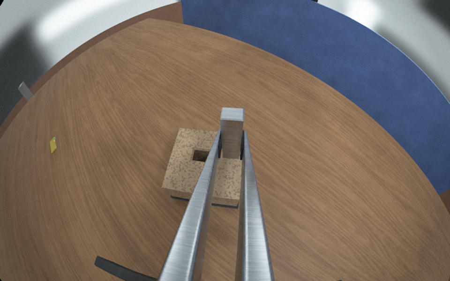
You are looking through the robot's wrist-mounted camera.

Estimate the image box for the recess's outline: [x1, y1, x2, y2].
[191, 148, 210, 161]
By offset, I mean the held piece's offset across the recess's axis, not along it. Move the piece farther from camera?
Yes
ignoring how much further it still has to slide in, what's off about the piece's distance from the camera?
it's too close
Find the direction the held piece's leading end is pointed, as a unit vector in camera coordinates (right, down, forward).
[0.00, 0.53, 0.84]
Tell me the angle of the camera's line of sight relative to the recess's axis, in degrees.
28
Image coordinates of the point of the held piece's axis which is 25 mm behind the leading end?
[231, 138]
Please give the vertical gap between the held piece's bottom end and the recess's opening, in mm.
7.6
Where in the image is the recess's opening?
[201, 155]
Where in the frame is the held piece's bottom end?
[231, 153]
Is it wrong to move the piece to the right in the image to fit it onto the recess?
Yes
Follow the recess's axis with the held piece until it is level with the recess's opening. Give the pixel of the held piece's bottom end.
[231, 157]
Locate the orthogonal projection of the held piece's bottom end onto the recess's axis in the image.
[200, 151]
